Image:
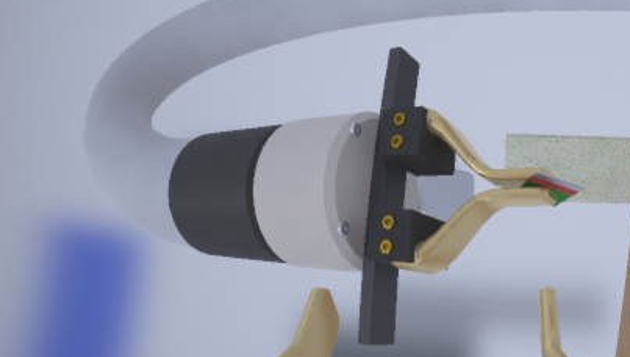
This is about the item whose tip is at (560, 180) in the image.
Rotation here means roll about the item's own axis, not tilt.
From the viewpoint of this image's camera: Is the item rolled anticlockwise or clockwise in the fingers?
clockwise

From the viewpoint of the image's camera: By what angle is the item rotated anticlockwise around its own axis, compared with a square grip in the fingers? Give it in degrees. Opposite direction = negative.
-14

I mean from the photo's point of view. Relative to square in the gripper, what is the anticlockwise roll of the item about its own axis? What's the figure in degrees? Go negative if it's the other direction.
-14

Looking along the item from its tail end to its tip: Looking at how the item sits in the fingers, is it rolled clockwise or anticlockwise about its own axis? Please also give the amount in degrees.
14° anticlockwise
